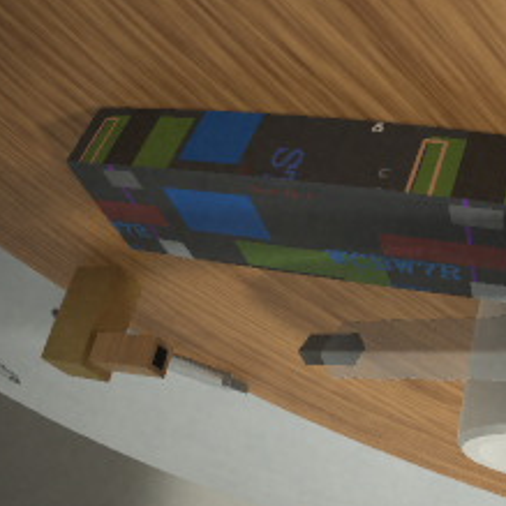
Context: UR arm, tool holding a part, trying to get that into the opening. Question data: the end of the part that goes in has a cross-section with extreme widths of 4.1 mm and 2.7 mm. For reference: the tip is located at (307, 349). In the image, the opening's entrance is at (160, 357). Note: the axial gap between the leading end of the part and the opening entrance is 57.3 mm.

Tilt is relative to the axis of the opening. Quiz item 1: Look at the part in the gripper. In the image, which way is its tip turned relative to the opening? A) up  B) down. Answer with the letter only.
B
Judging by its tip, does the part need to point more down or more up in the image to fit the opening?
up
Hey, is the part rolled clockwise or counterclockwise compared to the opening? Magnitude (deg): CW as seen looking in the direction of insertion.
Can't tell exactly from this view: somewhere between 45° clockwise and 4° clockwise. I'd look again from closer, or from another side.
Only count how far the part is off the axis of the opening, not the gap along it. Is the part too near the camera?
Yes
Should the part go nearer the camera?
No
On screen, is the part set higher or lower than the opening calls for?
higher
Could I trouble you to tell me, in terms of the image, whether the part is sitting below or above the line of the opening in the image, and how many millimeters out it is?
Above, 3.4 mm
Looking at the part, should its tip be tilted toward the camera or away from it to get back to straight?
toward
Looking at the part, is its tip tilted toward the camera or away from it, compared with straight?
away
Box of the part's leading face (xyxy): [297, 333, 317, 364]
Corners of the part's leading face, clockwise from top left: (310, 333), (317, 347), (304, 364), (297, 350)
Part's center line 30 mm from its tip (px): (480, 348)
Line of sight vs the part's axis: 49°
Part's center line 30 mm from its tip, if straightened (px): (486, 355)
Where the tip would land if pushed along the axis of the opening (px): (105, 336)
